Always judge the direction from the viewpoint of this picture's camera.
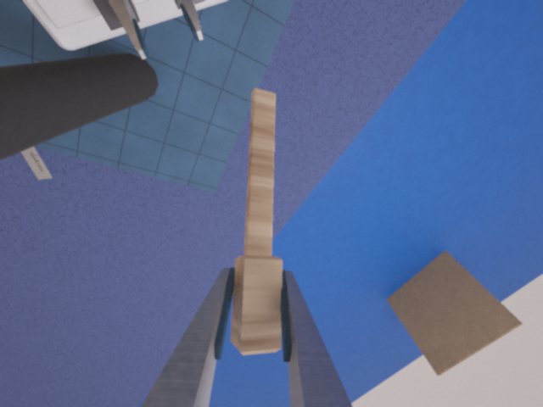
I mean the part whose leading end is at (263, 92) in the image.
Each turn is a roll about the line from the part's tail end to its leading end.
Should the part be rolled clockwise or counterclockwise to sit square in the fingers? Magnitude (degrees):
counterclockwise, 19.0°
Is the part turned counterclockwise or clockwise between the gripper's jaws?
clockwise
